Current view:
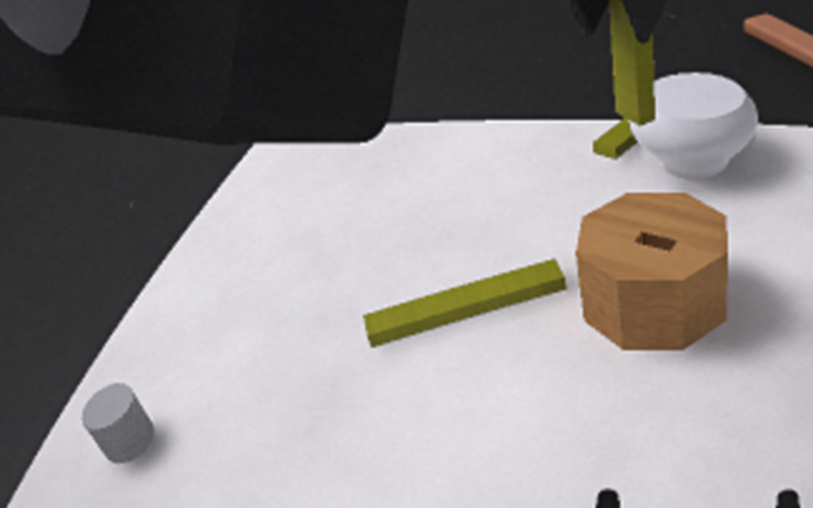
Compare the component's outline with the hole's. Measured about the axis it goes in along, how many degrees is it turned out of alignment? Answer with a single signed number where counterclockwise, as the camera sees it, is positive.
-28 degrees
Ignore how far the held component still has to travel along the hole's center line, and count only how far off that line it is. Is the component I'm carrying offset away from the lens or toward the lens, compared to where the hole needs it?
It's offset away from the lens.
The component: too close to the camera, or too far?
Too far
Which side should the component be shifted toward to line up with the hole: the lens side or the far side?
the lens side
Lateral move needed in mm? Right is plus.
4.2 mm
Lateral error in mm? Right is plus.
-4.2 mm
